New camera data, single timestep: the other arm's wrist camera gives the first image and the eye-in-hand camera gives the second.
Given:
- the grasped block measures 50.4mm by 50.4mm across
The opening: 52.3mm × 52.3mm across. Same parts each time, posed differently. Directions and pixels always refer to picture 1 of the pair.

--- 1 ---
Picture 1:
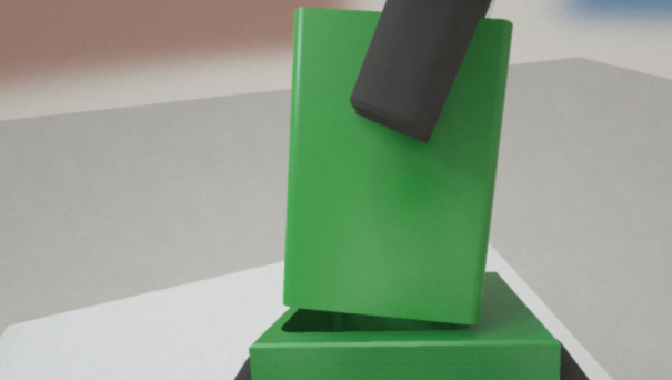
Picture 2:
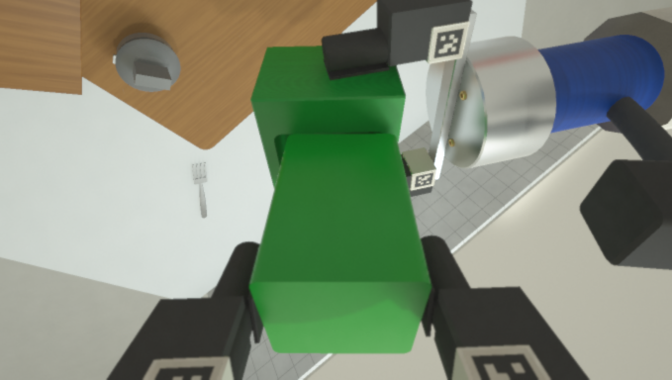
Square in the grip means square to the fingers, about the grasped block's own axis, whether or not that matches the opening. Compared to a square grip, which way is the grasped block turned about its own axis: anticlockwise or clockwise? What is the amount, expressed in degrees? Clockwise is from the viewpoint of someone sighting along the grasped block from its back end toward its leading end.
0°
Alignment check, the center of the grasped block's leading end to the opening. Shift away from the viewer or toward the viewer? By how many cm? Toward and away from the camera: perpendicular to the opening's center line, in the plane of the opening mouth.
away, 0.58 cm
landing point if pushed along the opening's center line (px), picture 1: (388, 304)

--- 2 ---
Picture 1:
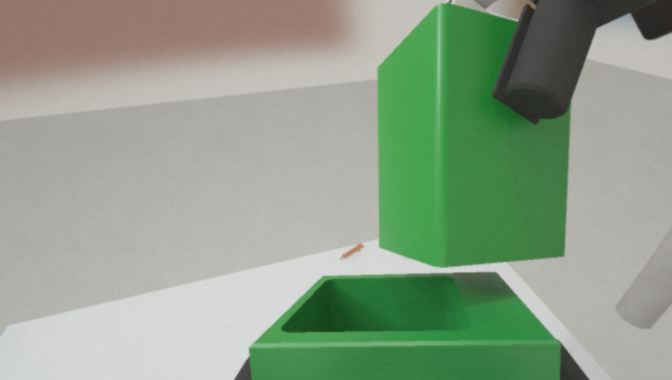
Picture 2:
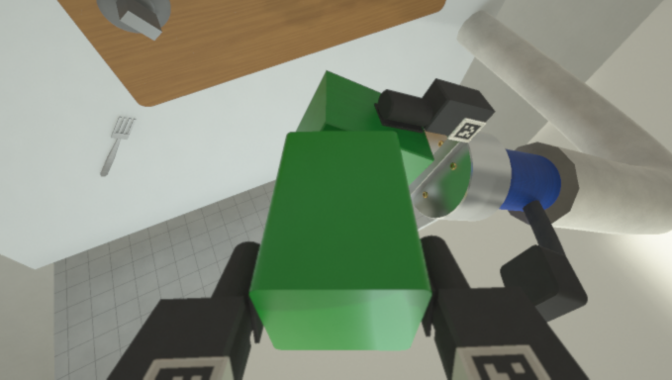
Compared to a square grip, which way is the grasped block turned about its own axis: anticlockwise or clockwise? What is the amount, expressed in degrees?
0°
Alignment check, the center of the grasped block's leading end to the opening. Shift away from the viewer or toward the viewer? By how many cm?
toward, 1.62 cm
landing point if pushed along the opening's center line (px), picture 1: (463, 283)

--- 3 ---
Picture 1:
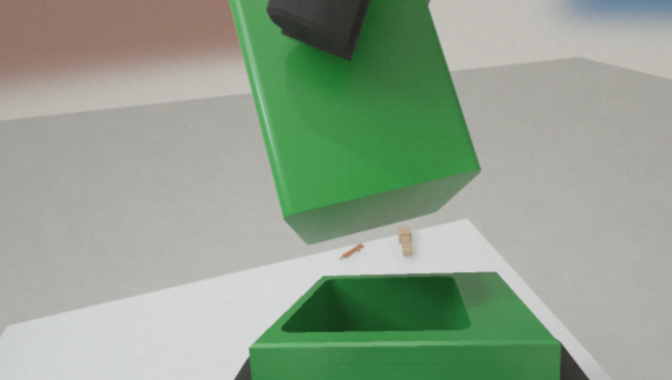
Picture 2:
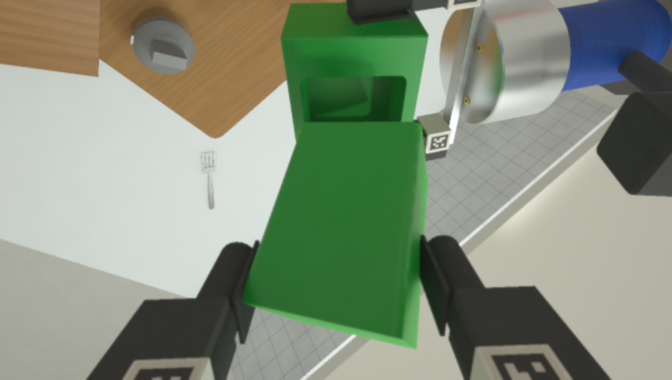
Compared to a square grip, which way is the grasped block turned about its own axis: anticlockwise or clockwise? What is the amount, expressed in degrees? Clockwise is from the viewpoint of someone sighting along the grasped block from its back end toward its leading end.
anticlockwise, 16°
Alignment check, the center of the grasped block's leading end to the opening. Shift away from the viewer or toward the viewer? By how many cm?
away, 0.59 cm
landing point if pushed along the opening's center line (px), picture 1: (384, 304)

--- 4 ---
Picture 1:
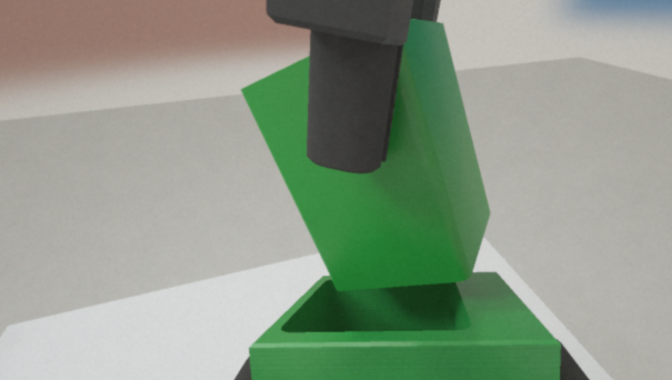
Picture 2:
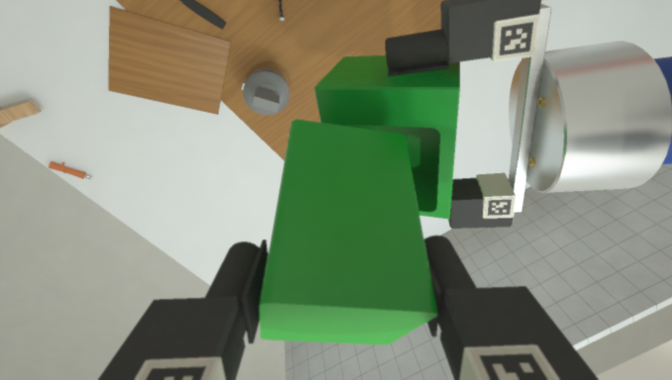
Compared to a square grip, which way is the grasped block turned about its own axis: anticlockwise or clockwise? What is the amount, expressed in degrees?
clockwise, 11°
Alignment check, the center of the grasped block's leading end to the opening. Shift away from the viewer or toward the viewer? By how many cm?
toward, 1.84 cm
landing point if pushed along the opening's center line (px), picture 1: (418, 281)

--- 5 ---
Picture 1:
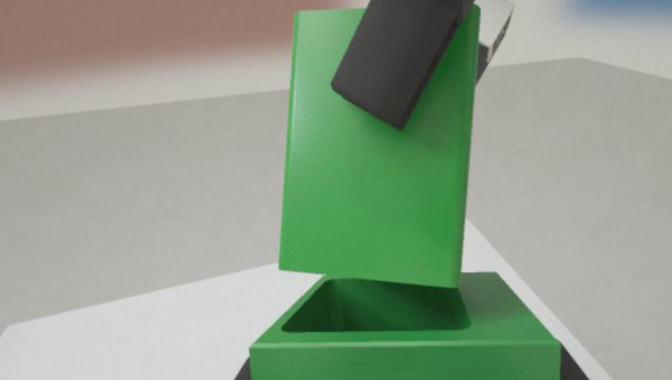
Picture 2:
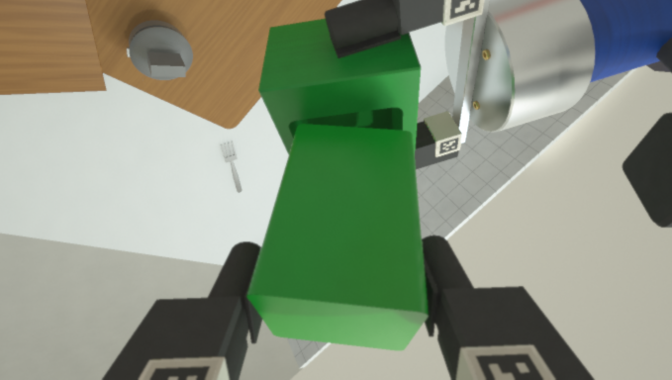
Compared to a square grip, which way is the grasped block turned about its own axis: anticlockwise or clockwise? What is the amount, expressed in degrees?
0°
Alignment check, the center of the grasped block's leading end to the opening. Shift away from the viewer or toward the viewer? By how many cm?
away, 0.05 cm
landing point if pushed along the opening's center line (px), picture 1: (385, 298)
